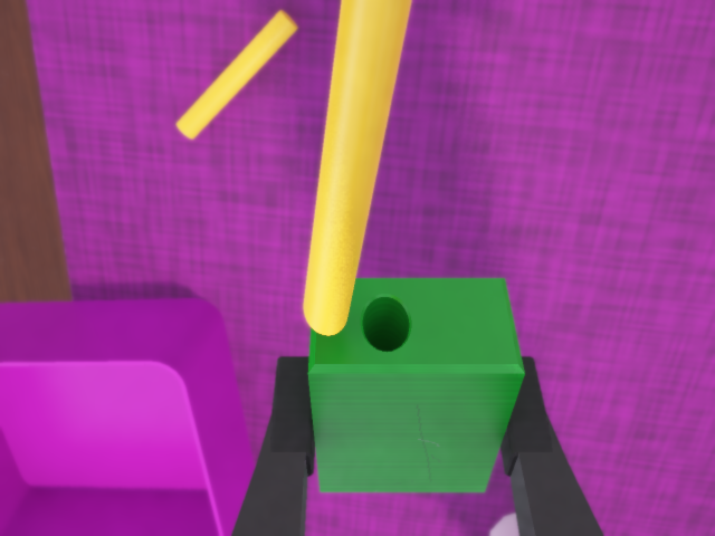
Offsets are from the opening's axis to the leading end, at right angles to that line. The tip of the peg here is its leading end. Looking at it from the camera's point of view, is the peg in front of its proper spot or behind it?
front
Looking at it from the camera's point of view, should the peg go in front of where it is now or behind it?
behind
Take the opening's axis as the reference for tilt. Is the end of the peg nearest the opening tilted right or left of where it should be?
left
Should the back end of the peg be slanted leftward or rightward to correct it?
It should be slanted leftward.
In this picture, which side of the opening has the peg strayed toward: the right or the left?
It has strayed toward the left.
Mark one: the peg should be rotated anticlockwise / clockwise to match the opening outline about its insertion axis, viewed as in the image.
clockwise
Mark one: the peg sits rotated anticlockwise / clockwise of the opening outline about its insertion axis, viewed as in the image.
anticlockwise
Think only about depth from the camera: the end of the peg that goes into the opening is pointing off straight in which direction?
Toward the camera
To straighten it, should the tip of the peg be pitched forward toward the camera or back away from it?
The tip should be pitched back away from the camera.
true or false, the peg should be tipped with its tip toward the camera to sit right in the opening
false
